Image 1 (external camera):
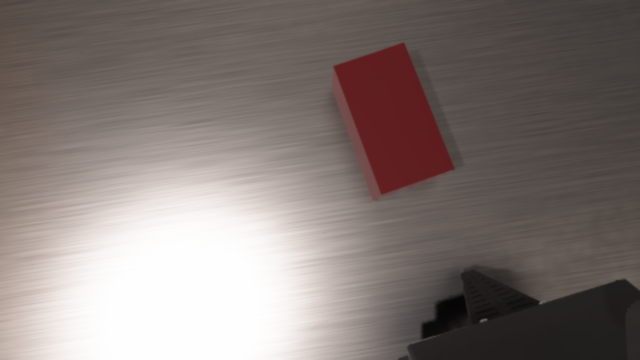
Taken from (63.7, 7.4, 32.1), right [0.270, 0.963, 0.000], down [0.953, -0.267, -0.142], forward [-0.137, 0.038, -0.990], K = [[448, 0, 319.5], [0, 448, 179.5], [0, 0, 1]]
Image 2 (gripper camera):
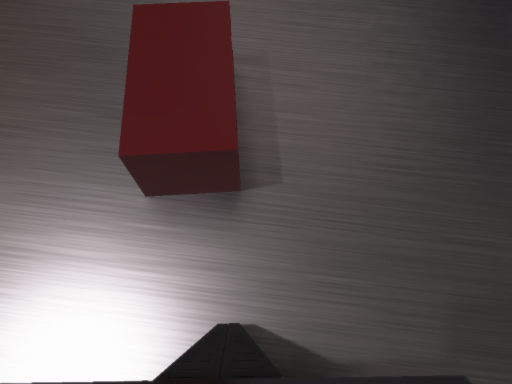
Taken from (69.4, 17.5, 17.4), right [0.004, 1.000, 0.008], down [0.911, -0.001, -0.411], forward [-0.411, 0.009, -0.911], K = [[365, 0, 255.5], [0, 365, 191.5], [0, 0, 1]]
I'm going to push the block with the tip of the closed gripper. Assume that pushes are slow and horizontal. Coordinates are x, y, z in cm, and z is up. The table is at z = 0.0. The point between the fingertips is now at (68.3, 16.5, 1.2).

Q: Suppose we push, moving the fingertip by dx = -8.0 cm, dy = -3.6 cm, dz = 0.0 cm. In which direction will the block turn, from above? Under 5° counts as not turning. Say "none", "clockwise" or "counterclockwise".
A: clockwise
